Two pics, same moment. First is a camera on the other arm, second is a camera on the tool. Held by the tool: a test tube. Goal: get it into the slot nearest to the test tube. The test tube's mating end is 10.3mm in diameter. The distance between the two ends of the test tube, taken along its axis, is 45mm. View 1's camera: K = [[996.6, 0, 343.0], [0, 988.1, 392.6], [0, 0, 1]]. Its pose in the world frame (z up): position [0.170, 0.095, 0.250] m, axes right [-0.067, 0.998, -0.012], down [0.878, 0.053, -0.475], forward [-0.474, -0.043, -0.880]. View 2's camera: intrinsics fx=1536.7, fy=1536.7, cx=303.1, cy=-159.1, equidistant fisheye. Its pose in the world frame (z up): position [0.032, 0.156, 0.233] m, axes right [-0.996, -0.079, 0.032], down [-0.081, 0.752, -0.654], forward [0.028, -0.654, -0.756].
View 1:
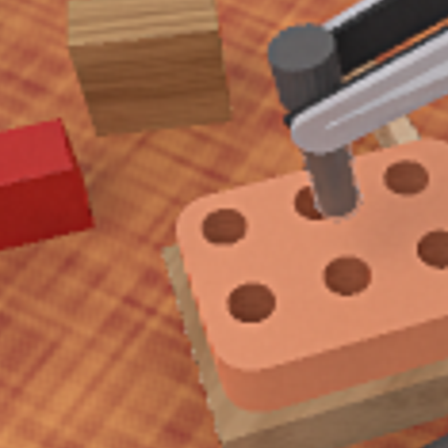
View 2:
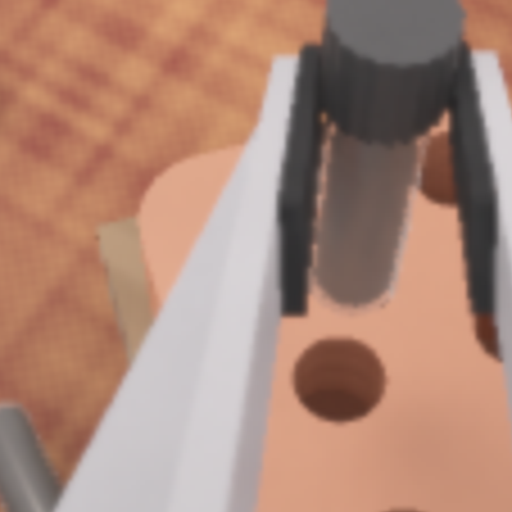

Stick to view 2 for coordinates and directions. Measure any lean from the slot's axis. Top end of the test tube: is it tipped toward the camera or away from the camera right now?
away
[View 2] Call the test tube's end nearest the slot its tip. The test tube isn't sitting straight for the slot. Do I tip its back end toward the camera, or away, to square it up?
Toward
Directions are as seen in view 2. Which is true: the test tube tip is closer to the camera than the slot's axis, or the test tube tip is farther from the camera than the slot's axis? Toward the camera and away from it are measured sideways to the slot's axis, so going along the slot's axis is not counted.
Farther
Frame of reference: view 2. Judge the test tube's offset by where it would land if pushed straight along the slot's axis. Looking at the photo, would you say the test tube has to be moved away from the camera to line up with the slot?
No
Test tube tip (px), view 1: (339, 205)
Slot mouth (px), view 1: (347, 275)
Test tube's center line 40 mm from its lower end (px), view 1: (305, 66)
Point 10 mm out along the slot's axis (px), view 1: (347, 251)
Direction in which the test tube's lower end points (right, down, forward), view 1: [0.16, 0.50, 0.85]
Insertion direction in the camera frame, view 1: [0.01, 0.48, 0.88]
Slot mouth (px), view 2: (339, 379)
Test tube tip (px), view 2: (350, 281)
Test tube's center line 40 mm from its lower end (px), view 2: (390, 47)
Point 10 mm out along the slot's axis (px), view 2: (343, 350)
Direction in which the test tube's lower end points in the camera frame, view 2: [-0.07, 0.76, 0.65]
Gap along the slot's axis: 27.5 mm
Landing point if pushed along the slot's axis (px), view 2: (338, 368)
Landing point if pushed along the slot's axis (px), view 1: (341, 276)
